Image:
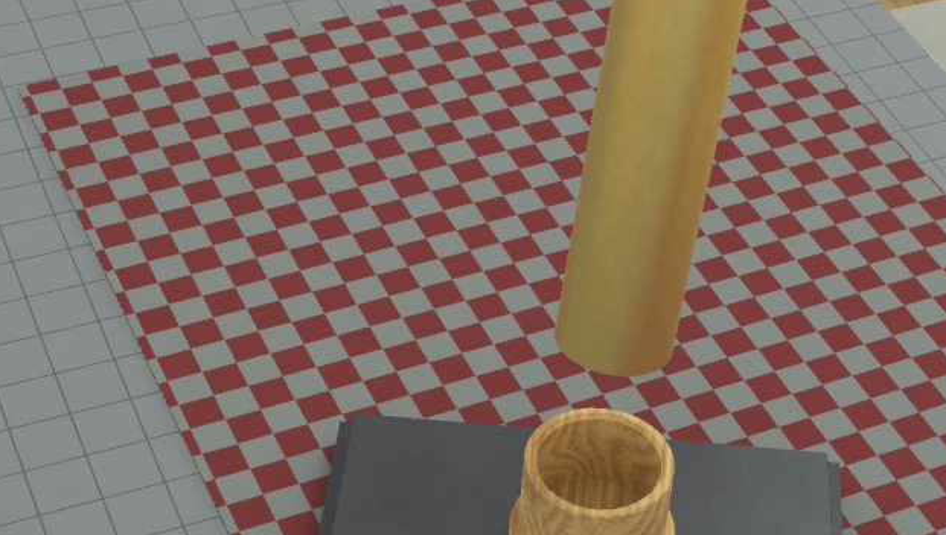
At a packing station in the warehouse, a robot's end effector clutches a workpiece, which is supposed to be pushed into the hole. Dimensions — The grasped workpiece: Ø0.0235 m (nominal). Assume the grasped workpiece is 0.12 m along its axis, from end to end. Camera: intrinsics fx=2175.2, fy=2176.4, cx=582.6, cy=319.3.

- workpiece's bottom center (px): (613, 341)
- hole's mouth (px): (599, 460)
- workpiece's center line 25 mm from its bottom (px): (634, 233)
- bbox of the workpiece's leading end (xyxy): [554, 308, 671, 376]
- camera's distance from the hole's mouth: 44.8 cm
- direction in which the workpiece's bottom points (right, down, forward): [-0.15, 0.83, 0.54]
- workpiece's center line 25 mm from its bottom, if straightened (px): (623, 245)
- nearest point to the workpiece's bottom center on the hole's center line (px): (610, 348)
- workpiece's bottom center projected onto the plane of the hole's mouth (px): (602, 453)
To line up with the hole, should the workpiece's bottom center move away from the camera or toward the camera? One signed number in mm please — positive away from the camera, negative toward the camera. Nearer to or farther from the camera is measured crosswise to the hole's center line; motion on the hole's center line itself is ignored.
-2.0
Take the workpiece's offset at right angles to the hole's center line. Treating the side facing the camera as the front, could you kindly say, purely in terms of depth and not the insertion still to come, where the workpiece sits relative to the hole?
Behind it
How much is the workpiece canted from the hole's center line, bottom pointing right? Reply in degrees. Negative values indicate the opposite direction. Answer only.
-4
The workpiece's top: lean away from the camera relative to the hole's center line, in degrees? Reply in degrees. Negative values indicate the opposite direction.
10
